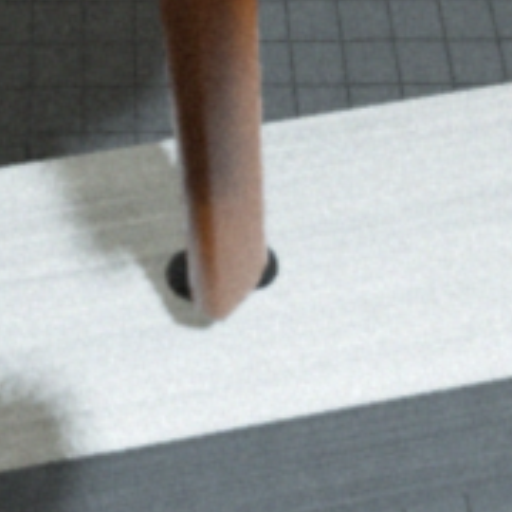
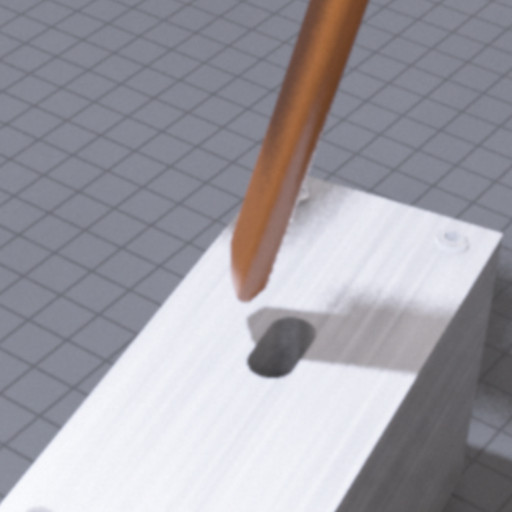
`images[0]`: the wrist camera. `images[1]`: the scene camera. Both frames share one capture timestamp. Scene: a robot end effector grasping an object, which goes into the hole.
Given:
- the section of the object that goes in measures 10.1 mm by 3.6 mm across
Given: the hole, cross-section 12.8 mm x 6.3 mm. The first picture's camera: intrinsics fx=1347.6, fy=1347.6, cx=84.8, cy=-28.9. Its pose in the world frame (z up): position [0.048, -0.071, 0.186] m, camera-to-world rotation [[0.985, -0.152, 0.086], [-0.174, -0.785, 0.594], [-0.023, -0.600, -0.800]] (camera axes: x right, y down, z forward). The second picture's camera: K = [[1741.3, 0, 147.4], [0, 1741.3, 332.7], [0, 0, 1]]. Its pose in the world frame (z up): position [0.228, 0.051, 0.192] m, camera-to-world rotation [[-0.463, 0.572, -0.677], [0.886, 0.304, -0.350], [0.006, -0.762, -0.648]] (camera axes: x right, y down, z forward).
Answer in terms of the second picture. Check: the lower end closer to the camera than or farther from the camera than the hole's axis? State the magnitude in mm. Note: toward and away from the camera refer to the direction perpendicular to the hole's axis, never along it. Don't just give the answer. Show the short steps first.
The second picture: lower end at (240, 286), hole at (281, 347)
The first picture: lower end at (231, 301), hole at (222, 269)
Let g be the gap along the axis, d the offset away from the second picture's camera, and s the offset to the right in the second picture
s ≈ -5.6 mm
In the second picture it looks 7.3 mm out along the axis: 0.76 g + 0.65 d + 0.01 s = 7.3
In the first picture it looks -3.0 mm out along the axis: 0.42 g - 0.62 d + 0.66 s = -3.0
Solving: g = 6.7 mm, d = 3.4 mm
Answer: 3.4 mm farther
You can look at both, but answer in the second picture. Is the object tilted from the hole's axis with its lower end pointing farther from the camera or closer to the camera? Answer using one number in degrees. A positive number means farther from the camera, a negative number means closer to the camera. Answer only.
+1
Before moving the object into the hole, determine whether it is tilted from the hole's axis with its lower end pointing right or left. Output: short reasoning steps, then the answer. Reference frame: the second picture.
Lower end at (240, 286)
30 mm back along its center line: (306, 95)
If it were straight, that would be at (251, 84)
The difference has a component of 55.5 px right
At about 8.71 px/mm, that's 55.5 / 8.71 = 6.4 mm
Its tail end leans asin(6.4 / 30) = 12° that way, so its lower end points left
Answer: Left
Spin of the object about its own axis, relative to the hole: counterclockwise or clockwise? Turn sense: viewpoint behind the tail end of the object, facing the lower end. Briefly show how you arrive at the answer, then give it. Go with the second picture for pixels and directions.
Across its lower end, its midline runs from (232, 286) to (249, 287)
Matched to the hole, that would run from (233, 282) to (248, 290)
So it's rolled about 37° counterclockwise
Answer: Counterclockwise
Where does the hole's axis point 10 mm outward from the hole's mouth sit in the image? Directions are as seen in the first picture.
(228, 229)
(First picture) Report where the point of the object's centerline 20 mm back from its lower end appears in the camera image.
(222, 178)
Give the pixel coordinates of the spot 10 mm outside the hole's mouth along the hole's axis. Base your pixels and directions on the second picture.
(286, 286)
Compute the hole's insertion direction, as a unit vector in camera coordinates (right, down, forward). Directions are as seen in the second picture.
[-0.01, 0.76, 0.65]
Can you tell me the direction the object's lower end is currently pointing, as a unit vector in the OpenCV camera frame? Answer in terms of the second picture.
[-0.21, 0.71, 0.67]
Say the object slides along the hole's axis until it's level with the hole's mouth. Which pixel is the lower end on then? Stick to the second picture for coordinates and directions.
(238, 327)
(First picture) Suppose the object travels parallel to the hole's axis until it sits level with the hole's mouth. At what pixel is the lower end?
(227, 326)
